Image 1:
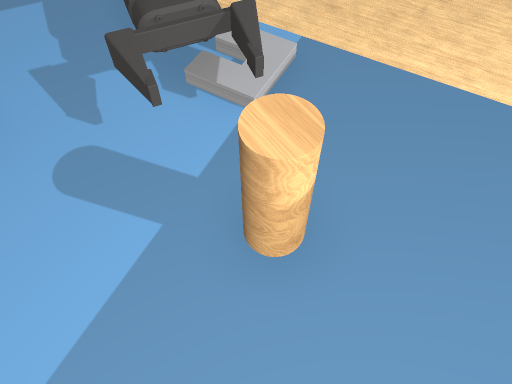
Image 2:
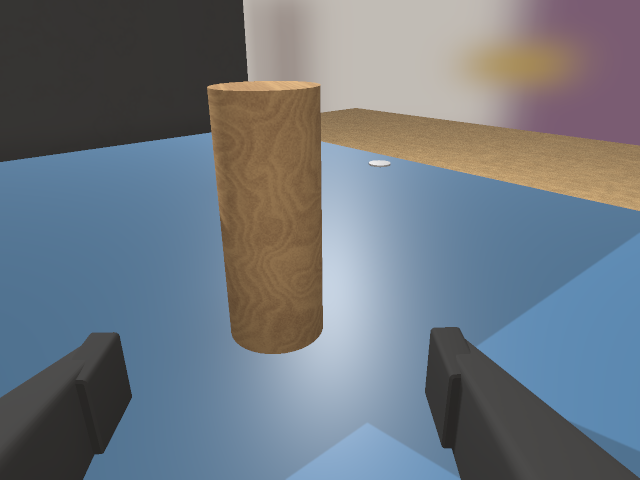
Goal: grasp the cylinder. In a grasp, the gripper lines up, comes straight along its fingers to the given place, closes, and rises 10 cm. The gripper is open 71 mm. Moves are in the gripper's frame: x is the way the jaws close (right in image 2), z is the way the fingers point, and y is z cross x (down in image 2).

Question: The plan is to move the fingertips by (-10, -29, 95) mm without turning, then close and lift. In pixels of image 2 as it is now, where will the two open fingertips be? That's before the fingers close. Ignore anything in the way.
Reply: (177, 153) and (356, 151)

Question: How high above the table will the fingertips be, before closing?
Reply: 84 mm

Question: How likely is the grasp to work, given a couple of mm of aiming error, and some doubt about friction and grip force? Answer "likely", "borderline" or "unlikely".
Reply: likely

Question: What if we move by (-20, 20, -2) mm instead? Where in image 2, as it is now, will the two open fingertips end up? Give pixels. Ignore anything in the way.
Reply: (54, 437) and (341, 433)

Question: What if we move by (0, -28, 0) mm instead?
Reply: (104, 256) and (437, 251)

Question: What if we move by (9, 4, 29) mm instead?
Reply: (196, 313) and (435, 310)

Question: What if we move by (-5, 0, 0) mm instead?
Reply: (105, 366) and (405, 361)
